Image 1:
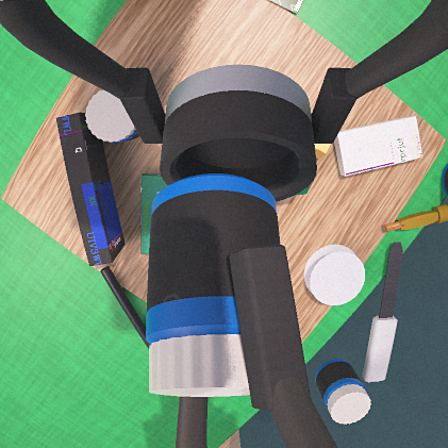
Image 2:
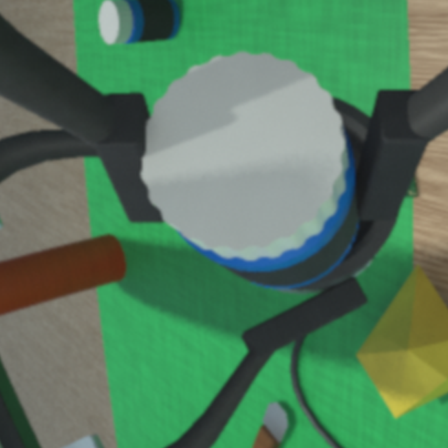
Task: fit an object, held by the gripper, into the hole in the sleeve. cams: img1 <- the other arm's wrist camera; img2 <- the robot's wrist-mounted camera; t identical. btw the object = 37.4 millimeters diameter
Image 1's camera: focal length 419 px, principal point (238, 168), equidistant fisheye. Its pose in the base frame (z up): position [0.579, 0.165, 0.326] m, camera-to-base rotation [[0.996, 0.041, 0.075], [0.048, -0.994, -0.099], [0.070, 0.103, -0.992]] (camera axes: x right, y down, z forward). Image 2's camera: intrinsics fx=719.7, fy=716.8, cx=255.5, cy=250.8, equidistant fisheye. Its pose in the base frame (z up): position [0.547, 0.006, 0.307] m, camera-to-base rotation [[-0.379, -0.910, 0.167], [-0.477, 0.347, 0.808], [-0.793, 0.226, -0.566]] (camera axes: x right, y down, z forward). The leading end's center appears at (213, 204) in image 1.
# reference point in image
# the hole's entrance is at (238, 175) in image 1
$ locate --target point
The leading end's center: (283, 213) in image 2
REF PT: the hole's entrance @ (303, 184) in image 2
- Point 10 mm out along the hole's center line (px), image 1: (238, 202)
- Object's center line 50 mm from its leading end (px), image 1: (218, 371)
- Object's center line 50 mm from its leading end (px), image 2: (245, 156)
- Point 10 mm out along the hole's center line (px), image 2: (303, 175)
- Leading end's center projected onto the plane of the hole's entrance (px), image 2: (284, 225)
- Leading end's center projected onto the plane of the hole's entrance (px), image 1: (215, 161)
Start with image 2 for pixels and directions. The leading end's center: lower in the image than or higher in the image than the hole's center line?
Lower
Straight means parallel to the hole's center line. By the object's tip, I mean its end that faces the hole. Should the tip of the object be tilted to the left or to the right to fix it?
The tip should be tilted to the left.
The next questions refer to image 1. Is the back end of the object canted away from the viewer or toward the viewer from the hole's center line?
Toward
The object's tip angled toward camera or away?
away
